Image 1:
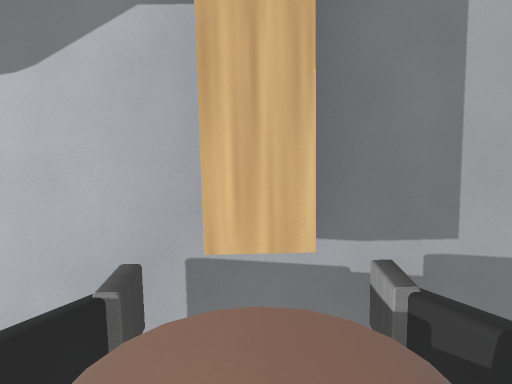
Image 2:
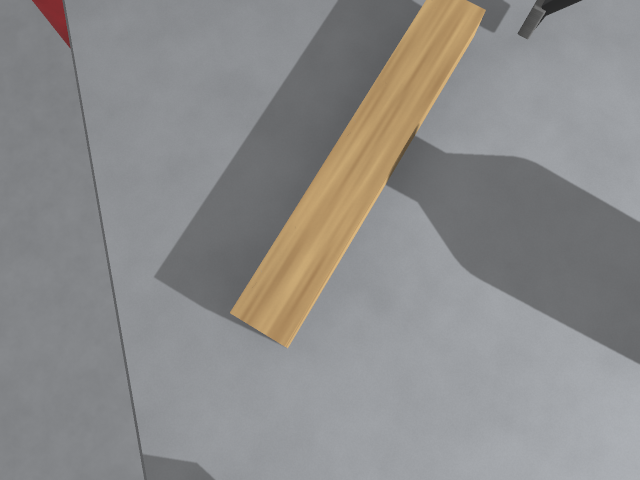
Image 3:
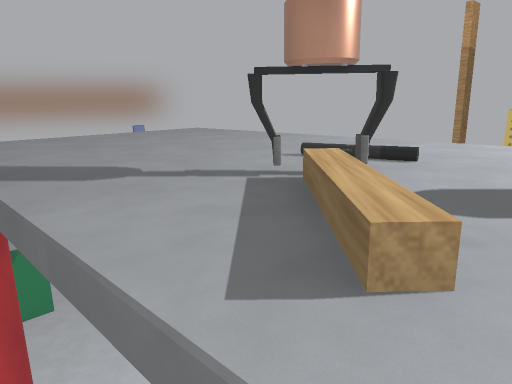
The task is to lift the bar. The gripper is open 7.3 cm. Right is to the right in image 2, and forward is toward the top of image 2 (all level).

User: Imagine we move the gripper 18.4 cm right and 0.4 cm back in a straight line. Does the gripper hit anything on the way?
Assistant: Yes.
